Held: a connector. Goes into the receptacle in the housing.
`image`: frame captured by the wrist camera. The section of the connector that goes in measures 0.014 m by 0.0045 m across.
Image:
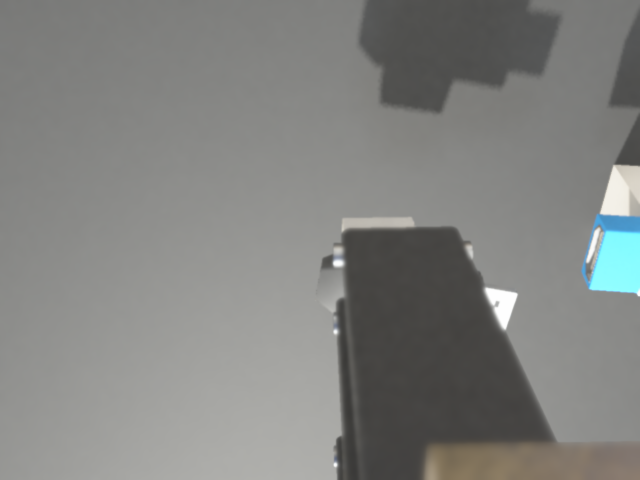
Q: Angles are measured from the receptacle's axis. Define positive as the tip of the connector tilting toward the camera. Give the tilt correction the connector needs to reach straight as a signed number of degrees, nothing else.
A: 4
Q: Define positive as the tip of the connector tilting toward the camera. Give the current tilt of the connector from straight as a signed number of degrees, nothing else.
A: -4
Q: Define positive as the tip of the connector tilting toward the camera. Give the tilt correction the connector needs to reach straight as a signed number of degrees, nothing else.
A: 4
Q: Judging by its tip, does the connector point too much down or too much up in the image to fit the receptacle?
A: down
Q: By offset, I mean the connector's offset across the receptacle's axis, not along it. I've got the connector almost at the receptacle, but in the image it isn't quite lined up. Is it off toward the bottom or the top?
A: bottom
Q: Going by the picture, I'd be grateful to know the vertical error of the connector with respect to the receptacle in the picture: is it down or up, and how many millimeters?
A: Down, 17.3 mm
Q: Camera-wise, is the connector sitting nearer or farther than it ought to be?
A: nearer
